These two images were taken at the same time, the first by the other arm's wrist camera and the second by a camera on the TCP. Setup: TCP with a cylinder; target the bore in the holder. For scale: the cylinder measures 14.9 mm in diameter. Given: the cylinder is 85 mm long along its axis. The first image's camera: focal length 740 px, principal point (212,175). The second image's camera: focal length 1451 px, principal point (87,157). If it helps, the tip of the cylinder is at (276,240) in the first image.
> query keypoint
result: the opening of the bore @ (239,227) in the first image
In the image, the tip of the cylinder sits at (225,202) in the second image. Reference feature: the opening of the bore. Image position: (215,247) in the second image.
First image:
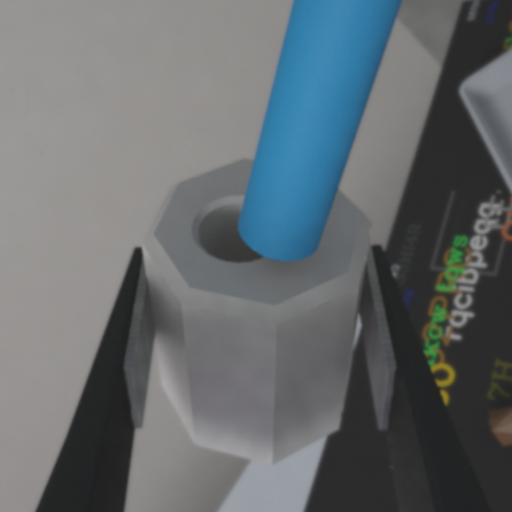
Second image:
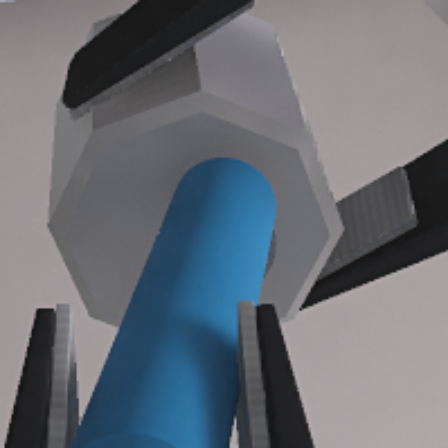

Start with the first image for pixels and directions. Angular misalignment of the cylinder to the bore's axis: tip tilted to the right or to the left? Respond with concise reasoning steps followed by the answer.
Tip at (276,240)
30 mm back along its center line: (318,97)
If it were straight, that would be at (280,102)
The difference has a component of 38.7 px to the right
At about 6.51 px/mm, that's 38.7 / 6.51 = 5.9 mm
Its back end leans asin(5.9 / 30) = 11° that way, so its tip points to the left
Answer: left
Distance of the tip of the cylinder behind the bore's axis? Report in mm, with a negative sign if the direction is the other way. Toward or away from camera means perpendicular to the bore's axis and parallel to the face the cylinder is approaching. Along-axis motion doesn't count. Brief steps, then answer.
The first image: tip at (276,240), bore at (239,227)
The second image: tip at (225,202), bore at (215,247)
Let g be the gap along the axis, d the offset away from the first image's camera, and s the offset to the right in the first image
s ≈ 6.8 mm
In the first image it looks -2.4 mm out along the axis: 0.71 g + 0.7 d - 0.02 s = -2.4
In the second image it looks 2.5 mm across the axis (right is positive): -0.9 d - 0.44 s = 2.5
Solving: g = 2.8 mm, d = -6.1 mm
Answer: -6.1
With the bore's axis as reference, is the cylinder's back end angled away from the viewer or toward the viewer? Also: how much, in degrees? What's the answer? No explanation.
5° away
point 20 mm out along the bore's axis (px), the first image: (238,144)
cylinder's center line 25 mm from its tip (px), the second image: (206,266)
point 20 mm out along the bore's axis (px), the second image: (226,317)
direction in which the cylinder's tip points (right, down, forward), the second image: [0.19, -0.31, 0.93]
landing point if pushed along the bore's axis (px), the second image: (224,193)
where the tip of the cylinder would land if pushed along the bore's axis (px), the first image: (276,251)
